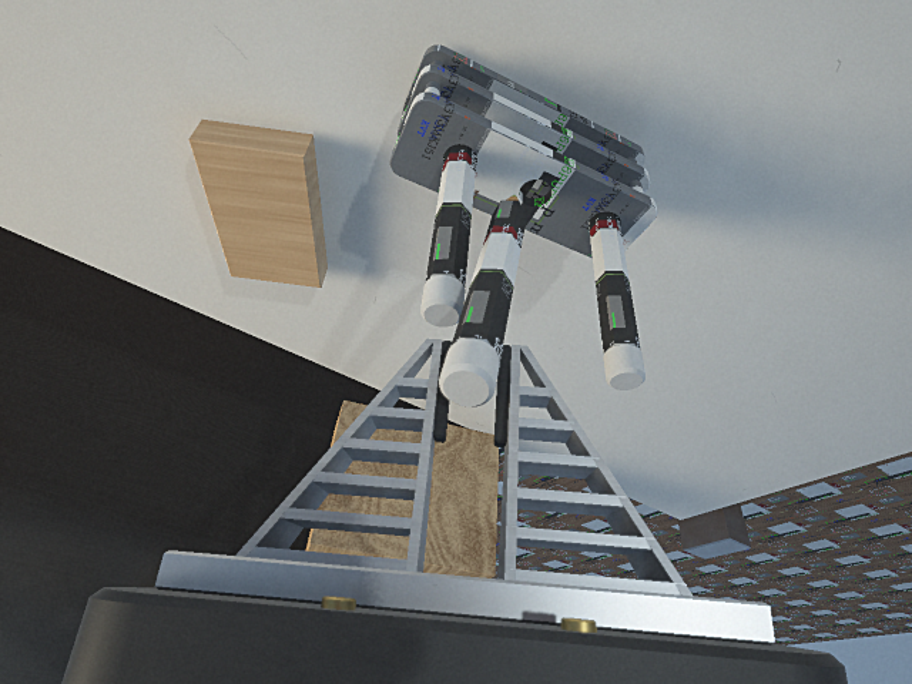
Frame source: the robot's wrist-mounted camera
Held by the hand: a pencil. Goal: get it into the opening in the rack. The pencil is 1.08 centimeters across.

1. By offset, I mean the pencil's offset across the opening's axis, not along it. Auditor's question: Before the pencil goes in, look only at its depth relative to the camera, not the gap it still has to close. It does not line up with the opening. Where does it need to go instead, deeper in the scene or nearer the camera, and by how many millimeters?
Deeper in the scene, 3.1 mm
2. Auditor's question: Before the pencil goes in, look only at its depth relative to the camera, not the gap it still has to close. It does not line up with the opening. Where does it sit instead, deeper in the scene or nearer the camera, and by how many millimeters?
Nearer the camera, 3.1 mm
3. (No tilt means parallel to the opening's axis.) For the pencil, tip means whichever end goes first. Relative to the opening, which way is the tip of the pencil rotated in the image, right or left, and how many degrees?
Right, 4.4 degrees
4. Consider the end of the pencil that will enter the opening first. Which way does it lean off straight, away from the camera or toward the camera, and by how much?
Away from the camera, 16.2°
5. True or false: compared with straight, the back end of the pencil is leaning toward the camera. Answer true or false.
true
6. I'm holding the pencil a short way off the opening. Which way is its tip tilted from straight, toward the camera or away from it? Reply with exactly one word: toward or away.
away
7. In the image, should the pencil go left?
No
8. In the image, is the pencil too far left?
Yes
